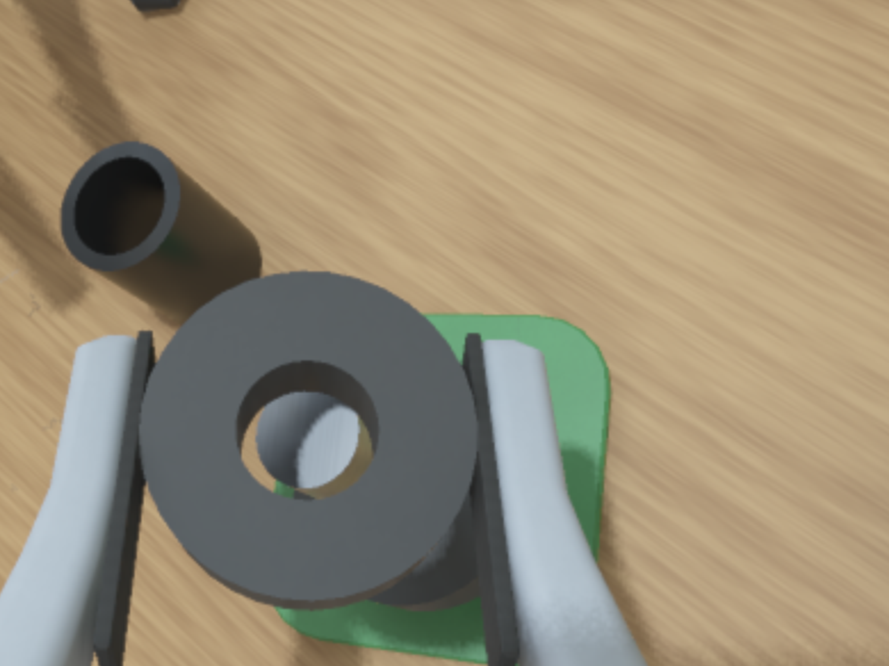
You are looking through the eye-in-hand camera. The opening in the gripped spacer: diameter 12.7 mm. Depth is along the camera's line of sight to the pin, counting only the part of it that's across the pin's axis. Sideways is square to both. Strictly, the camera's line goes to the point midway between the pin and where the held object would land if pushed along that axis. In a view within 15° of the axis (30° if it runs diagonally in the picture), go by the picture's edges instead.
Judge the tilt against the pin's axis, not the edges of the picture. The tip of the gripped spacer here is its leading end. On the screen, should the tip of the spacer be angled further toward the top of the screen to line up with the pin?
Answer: Yes
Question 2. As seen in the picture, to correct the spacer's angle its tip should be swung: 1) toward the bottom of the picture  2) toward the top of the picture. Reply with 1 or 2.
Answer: 2
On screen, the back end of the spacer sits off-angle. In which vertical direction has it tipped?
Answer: Up
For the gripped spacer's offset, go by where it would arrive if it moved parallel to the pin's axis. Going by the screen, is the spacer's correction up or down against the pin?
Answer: The correction is up on the screen.
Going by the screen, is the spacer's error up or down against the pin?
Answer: The error is down on the screen.
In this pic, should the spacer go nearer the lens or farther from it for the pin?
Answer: Farther
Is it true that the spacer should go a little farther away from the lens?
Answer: Yes
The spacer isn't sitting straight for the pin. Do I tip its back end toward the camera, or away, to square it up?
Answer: Away
